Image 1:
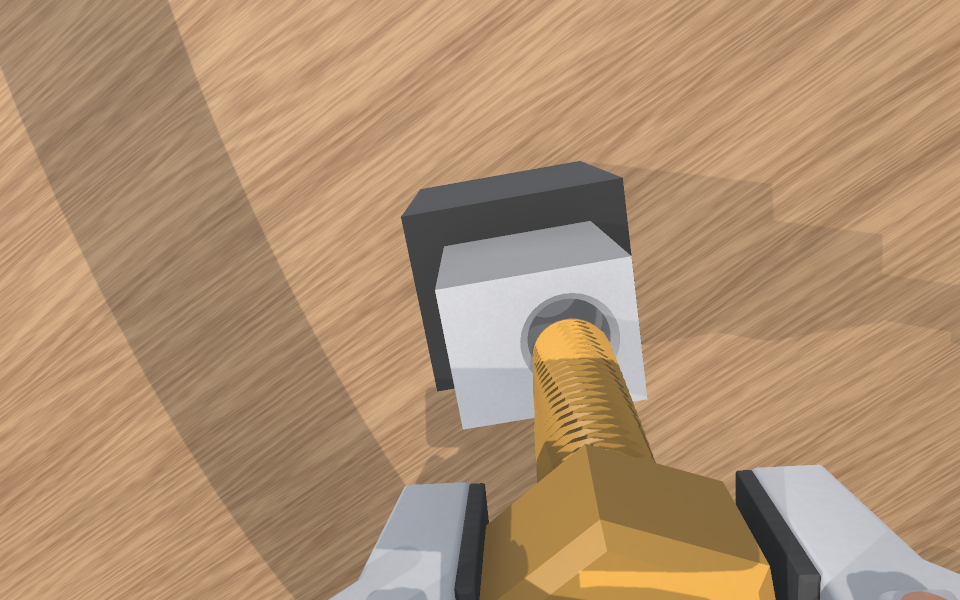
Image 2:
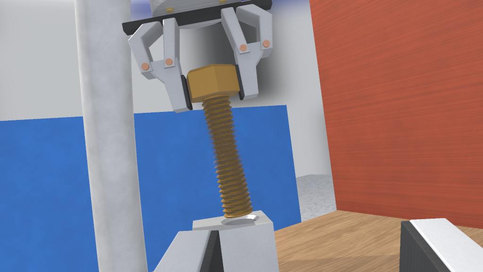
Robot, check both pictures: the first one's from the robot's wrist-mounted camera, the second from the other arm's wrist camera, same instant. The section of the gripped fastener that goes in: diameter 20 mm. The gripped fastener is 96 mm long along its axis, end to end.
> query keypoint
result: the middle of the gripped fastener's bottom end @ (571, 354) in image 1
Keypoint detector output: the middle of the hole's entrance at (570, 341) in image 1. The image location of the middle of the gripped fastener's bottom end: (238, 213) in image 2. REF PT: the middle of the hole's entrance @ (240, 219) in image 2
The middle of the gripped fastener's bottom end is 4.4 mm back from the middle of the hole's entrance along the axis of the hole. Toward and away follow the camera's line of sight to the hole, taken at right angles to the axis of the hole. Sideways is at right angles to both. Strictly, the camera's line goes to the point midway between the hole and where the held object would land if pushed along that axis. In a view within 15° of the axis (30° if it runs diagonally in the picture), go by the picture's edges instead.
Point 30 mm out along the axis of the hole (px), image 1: (591, 389)
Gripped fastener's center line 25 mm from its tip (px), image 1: (580, 396)
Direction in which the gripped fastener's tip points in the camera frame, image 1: [0.06, -0.27, 0.96]
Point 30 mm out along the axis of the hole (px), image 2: (234, 174)
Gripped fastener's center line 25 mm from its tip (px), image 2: (231, 176)
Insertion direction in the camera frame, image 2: [0.12, 0.99, -0.02]
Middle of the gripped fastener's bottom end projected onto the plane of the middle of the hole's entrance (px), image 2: (239, 220)
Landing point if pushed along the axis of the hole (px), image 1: (568, 348)
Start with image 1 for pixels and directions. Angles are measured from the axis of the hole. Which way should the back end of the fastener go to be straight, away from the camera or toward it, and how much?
Away from the camera, 2 degrees.
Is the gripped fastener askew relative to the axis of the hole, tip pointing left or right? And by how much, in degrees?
4° right
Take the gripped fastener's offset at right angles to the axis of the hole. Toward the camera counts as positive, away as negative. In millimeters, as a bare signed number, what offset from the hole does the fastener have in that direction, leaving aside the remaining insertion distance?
-1.7
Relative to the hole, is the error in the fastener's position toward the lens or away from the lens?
Away from the lens
